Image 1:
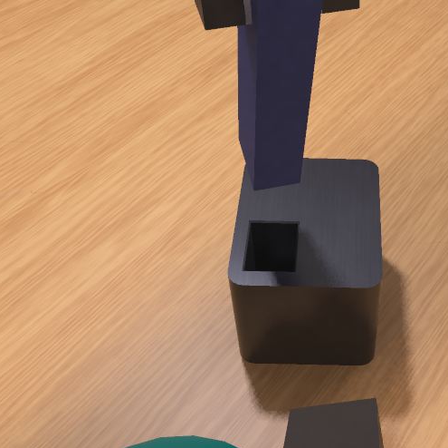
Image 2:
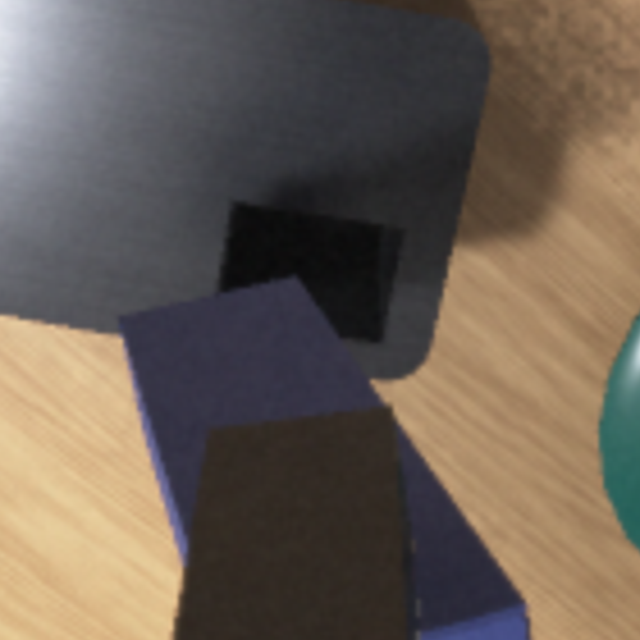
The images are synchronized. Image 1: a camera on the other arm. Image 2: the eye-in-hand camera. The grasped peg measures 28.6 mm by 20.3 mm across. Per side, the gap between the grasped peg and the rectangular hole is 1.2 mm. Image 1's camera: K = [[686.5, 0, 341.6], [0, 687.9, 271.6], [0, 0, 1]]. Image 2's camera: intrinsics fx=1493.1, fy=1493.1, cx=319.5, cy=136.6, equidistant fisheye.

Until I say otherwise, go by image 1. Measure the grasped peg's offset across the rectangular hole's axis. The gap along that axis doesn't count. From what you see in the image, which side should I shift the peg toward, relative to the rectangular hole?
The left
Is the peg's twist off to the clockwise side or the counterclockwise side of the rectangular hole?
counterclockwise
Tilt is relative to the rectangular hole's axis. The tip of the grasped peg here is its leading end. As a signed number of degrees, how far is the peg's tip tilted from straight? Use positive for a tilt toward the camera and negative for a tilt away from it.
-14°
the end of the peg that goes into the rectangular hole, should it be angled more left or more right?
right
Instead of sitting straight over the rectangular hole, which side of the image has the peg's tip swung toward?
Left
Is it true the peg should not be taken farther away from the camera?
Yes
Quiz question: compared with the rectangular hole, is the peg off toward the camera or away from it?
Away from it
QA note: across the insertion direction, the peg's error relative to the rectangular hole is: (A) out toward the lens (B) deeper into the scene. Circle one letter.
B
